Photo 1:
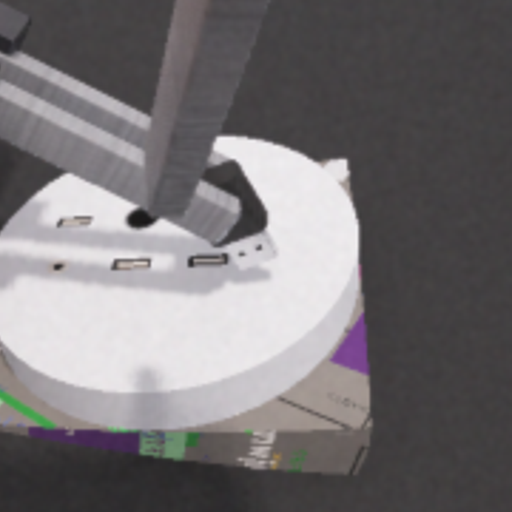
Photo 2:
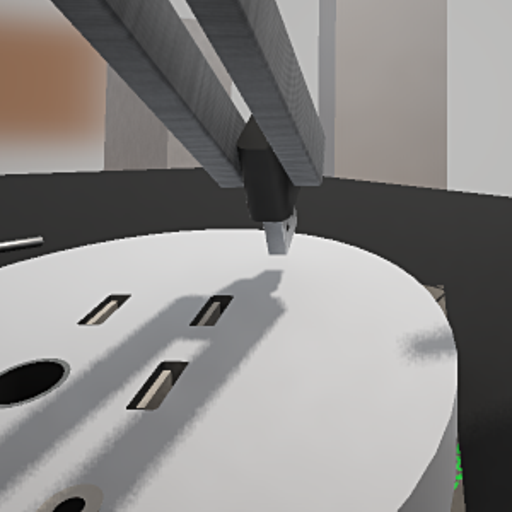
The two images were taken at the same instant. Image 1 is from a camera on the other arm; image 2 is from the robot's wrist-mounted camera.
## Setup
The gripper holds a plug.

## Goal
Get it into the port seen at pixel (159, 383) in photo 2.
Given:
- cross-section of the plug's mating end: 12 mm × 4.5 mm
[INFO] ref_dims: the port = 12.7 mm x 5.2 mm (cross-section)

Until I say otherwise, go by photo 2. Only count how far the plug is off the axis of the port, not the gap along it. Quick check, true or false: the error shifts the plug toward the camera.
False
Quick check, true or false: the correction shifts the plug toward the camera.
True
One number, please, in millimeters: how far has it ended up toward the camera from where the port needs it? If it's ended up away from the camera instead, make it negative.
-35.0 mm
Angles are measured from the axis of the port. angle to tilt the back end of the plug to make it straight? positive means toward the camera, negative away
-19°
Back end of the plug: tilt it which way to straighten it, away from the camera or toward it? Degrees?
Away from the camera, 19°
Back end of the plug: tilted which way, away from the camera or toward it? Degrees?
Toward the camera, 19°
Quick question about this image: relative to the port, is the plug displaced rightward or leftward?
It's displaced rightward.
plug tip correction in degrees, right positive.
-7
